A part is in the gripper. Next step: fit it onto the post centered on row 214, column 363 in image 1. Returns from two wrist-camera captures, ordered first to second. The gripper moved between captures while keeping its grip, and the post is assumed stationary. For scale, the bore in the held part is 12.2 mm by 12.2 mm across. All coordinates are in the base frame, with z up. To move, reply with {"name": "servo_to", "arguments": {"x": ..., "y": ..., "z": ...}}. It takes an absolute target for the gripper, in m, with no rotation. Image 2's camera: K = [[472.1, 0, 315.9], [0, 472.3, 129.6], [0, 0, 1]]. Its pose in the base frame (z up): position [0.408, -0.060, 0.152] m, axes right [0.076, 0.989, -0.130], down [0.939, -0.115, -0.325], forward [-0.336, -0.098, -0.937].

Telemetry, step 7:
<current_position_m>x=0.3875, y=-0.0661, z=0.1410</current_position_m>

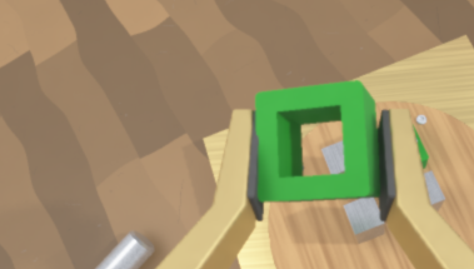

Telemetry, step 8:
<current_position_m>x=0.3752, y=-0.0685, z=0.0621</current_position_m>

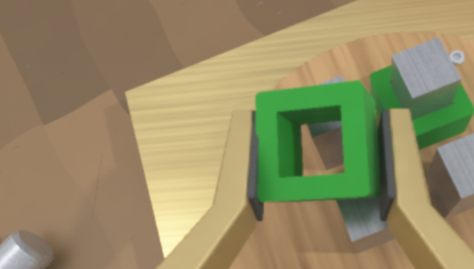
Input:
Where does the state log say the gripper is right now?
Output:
x=0.3752, y=-0.0685, z=0.0621

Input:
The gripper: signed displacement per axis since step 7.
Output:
x=-0.0123, y=-0.0024, z=-0.0789
